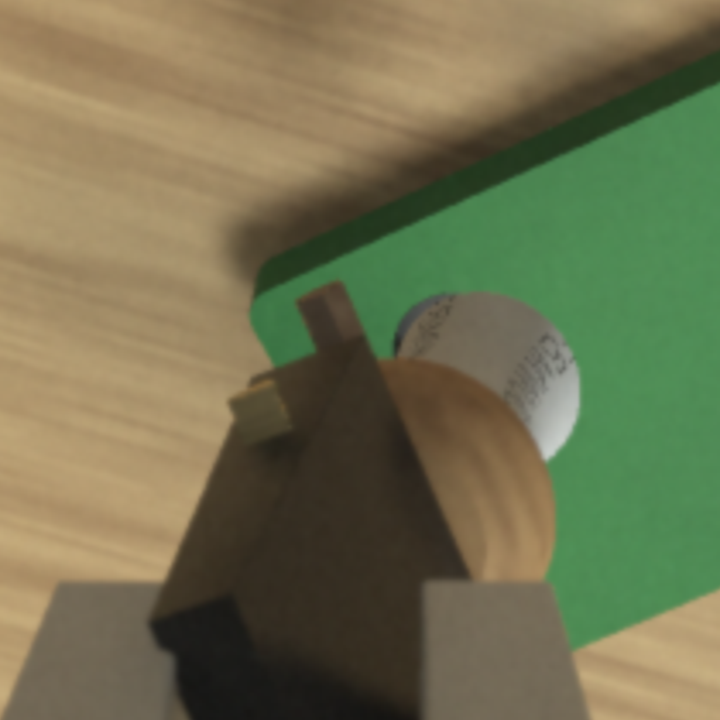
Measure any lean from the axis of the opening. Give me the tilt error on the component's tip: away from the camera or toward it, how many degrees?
Away from the camera, 11.2°
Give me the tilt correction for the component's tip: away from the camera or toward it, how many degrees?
Toward the camera, 11.2°
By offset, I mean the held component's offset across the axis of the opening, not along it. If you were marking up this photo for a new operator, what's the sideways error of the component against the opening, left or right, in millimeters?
Right, 5.5 mm
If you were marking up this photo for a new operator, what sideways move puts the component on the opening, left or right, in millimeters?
Left, 5.5 mm
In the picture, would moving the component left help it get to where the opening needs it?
Yes
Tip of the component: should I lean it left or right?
Left.
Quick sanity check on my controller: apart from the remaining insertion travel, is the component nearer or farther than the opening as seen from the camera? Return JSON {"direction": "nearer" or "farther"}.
{"direction": "nearer"}
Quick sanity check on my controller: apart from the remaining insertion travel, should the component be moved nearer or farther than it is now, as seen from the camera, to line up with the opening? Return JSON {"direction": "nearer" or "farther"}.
{"direction": "farther"}
